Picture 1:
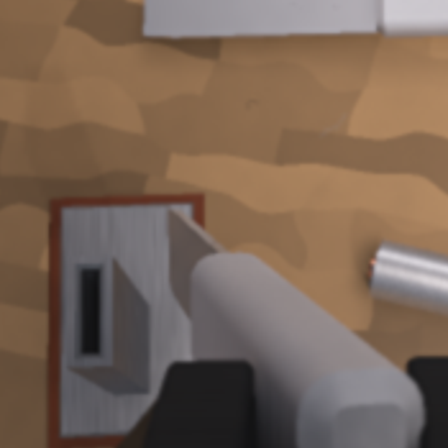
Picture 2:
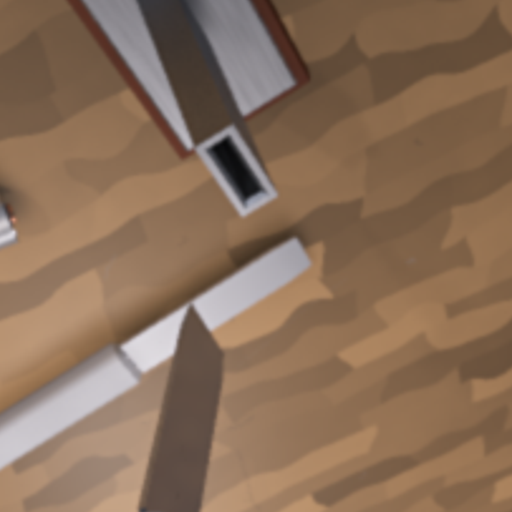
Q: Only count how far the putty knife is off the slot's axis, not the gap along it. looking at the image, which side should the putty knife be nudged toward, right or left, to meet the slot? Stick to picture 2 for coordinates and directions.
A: right
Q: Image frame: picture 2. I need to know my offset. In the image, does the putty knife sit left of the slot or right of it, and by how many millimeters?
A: Left of it, 16.5 mm
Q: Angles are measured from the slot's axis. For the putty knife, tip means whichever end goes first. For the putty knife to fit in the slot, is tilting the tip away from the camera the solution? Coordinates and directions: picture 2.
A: No
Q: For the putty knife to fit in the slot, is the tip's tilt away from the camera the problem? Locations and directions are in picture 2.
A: Yes
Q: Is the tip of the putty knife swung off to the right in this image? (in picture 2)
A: Yes.
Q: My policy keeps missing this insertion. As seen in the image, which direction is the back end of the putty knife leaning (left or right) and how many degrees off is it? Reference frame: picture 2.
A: Left, 16 degrees
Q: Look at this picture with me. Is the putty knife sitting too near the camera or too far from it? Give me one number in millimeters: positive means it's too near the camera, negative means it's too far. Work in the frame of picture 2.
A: -9.6 mm
